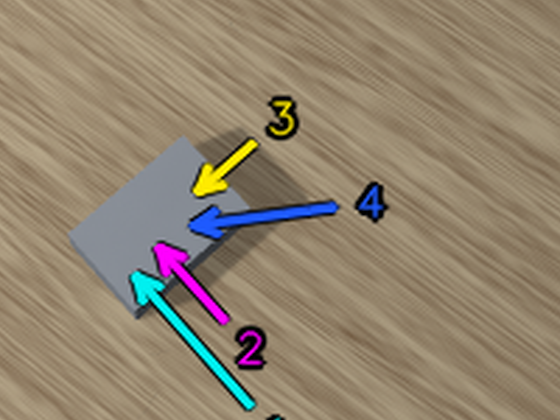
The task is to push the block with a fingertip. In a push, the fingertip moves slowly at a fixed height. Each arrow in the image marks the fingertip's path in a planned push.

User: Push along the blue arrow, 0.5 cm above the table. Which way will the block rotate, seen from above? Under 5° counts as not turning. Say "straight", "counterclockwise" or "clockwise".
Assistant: straight
